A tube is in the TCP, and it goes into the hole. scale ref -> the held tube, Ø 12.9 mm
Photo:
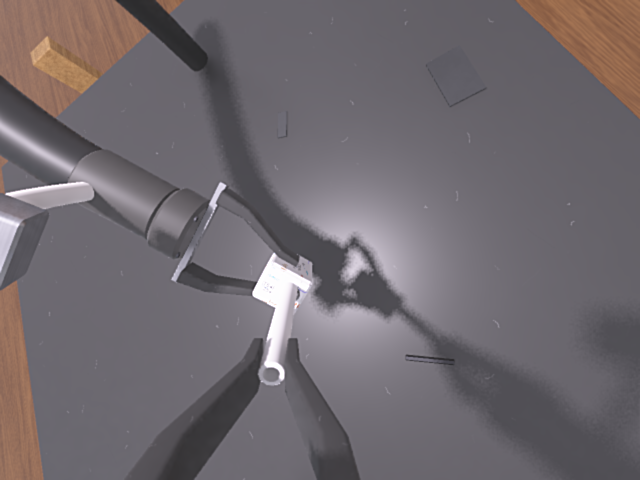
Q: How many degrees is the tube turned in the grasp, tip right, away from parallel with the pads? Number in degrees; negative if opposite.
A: 0.3

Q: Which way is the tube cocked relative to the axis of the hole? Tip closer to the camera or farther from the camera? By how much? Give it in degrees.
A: Closer, 0.5°

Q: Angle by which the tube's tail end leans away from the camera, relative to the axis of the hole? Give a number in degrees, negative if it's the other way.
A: 0.5

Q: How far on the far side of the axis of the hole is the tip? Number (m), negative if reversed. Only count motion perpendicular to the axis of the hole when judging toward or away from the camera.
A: -0.004

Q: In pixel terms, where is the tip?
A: [289, 289]

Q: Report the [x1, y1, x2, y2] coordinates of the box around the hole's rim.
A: [281, 285, 300, 302]

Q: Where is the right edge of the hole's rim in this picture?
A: [299, 295]

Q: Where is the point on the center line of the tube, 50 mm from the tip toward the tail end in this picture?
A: [282, 320]

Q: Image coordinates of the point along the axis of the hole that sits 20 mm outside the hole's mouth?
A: [288, 304]

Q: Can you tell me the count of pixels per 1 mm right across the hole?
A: 1.2

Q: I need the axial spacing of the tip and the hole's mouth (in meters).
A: 0.000 m

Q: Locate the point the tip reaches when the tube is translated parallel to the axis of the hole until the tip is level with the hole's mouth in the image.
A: [289, 289]
